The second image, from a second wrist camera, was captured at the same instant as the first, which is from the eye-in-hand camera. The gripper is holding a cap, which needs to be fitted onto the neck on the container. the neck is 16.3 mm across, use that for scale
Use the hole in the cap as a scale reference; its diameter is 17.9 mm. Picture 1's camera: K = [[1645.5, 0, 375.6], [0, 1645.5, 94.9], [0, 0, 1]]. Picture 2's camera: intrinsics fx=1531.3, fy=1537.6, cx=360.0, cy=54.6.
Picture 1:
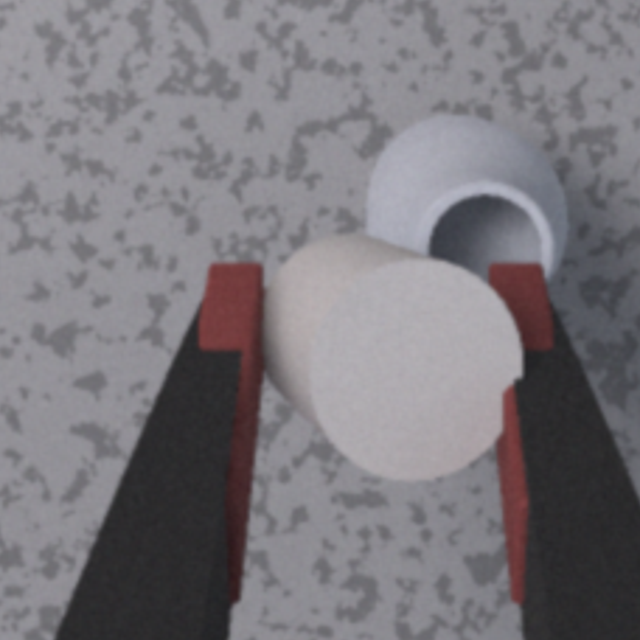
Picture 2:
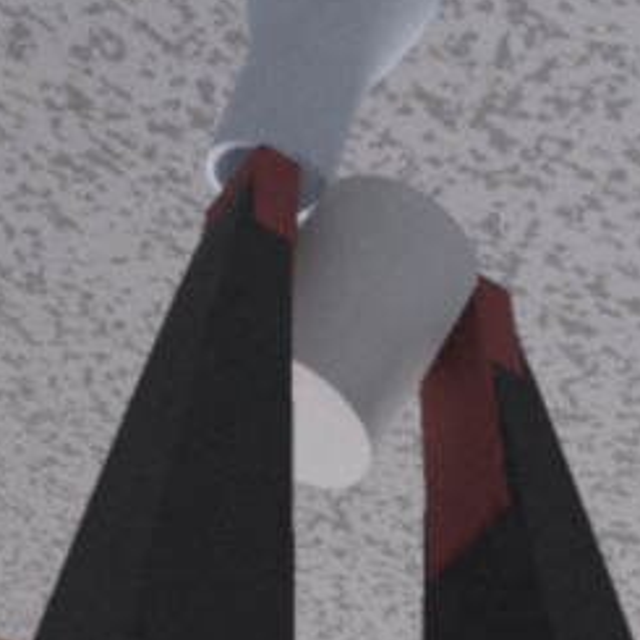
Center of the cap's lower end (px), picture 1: [348, 328]
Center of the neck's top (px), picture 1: [485, 251]
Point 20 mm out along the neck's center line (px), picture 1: [497, 272]
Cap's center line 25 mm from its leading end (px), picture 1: [407, 363]
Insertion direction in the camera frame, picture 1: [0.00, -0.01, 1.00]
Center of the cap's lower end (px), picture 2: [397, 242]
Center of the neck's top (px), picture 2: [265, 181]
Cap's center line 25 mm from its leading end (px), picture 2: [299, 391]
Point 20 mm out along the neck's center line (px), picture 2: [215, 315]
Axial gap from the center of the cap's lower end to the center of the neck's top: 3.8 mm
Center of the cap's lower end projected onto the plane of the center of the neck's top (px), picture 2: [405, 217]
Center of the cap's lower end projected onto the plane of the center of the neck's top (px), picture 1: [349, 323]
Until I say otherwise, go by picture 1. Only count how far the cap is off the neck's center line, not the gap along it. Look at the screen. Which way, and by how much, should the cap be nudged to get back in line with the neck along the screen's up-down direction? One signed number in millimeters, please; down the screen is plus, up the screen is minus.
-8.4 mm
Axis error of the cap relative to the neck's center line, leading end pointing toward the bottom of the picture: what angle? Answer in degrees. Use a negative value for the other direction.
1
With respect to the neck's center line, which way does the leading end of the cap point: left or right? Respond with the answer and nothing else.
Left
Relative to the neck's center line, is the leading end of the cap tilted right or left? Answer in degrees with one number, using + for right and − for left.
-14
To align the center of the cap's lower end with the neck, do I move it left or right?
Right
